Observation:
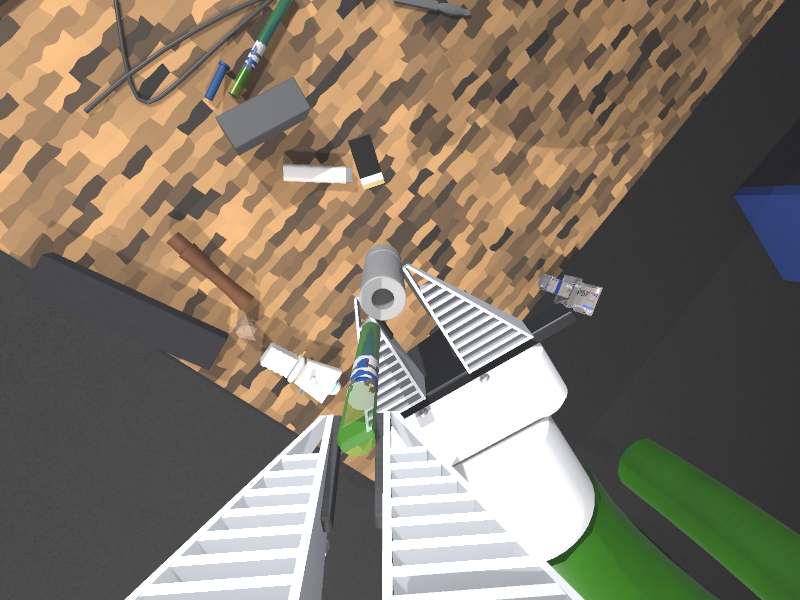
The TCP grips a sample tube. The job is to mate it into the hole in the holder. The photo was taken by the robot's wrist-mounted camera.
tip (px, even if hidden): [371, 330]
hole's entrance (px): [382, 299]
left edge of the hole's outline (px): [371, 298]
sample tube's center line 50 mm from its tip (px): [365, 371]
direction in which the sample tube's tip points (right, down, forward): [-0.05, -0.18, 0.98]
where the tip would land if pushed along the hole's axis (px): [371, 326]
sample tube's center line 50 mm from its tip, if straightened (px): [366, 398]
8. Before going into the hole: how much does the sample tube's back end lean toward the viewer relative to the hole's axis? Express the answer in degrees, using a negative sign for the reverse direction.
+11
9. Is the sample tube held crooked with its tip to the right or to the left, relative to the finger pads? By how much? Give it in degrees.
left, 1°
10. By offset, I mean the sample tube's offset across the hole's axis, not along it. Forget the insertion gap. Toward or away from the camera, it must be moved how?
Toward the camera
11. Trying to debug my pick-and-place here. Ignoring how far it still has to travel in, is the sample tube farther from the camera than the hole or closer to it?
Farther
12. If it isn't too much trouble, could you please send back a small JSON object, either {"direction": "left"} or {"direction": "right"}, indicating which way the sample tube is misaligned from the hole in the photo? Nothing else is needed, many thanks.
{"direction": "left"}
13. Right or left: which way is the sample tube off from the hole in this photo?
It's off to the left.
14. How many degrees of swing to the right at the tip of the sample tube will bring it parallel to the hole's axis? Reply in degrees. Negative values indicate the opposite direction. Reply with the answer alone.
-1
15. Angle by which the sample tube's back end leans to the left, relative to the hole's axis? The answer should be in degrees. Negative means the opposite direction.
+1
